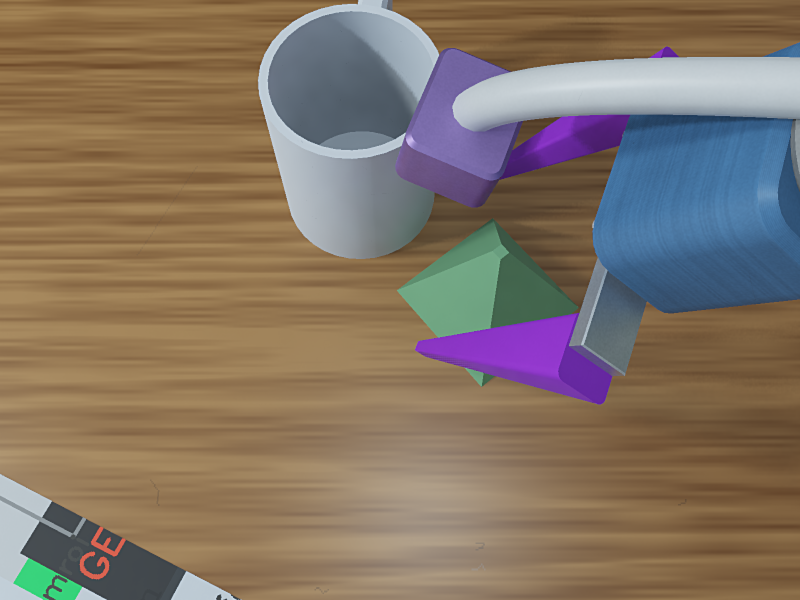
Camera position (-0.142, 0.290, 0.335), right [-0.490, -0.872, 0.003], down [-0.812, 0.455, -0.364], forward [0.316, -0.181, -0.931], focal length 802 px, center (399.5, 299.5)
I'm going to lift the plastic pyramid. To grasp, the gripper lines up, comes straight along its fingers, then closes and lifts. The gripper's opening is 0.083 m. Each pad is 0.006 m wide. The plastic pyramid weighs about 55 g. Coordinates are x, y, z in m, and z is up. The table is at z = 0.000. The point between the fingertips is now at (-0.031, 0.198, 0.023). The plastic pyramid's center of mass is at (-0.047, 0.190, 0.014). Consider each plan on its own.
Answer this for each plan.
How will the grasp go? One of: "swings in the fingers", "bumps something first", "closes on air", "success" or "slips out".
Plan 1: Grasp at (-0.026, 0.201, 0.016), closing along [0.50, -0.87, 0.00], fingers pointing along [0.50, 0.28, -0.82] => slips out
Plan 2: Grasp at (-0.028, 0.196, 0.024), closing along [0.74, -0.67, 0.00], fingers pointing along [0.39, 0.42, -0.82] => slips out
